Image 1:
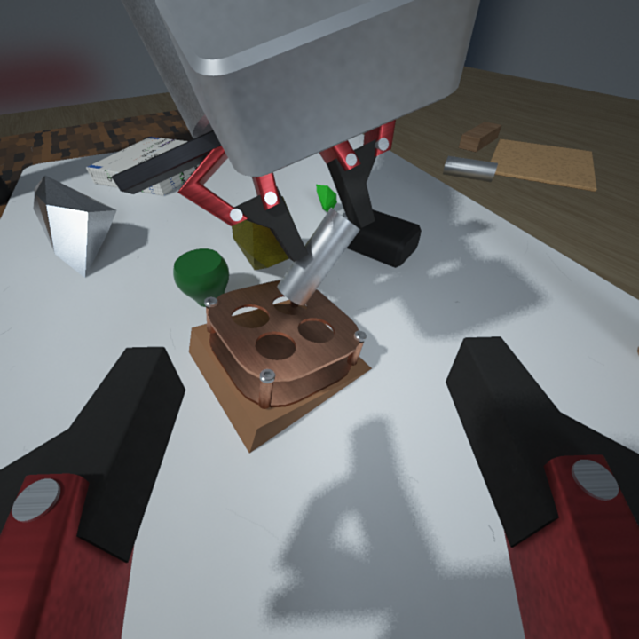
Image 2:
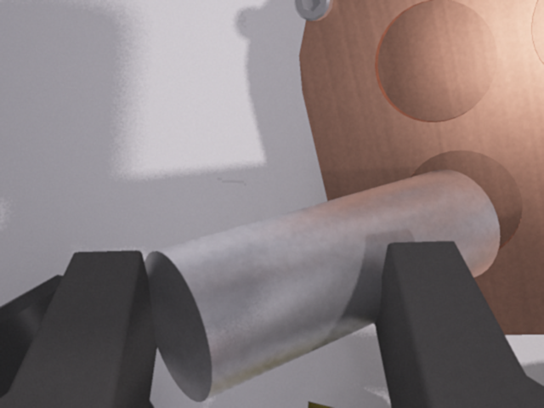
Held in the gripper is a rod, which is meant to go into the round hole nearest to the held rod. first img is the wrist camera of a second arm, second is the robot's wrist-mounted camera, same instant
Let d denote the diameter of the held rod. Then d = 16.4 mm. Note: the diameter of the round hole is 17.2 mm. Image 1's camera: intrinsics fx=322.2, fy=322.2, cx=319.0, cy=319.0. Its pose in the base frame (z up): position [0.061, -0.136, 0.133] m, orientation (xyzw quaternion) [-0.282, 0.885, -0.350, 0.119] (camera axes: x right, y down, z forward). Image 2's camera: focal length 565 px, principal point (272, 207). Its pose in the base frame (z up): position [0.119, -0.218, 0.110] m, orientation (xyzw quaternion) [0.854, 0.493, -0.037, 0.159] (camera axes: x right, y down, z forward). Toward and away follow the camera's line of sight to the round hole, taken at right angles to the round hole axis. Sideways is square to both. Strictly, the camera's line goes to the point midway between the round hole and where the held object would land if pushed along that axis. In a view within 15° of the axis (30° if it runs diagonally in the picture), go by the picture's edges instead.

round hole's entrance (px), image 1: (290, 304)
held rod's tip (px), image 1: (291, 294)
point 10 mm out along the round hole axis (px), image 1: (292, 287)
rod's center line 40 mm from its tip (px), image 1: (340, 226)
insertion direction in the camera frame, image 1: [-0.17, 0.77, 0.61]
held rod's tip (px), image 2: (450, 224)
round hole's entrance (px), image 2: (460, 206)
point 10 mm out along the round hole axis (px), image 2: (449, 226)
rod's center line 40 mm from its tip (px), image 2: (207, 313)
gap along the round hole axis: 0.4 cm
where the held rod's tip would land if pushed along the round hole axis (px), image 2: (454, 216)
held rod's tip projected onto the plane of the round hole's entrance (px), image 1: (290, 301)
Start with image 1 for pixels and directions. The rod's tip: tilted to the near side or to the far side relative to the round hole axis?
near side
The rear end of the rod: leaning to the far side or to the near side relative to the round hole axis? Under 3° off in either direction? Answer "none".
far side
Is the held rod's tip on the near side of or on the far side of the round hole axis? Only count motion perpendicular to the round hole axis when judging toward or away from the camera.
far side
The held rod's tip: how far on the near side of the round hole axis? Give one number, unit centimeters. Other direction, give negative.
-0.2
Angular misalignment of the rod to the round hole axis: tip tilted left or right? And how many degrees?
left, 26°
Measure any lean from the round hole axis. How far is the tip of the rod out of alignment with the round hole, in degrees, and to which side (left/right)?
26 degrees, left
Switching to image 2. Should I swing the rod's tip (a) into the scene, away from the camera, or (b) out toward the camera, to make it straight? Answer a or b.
a
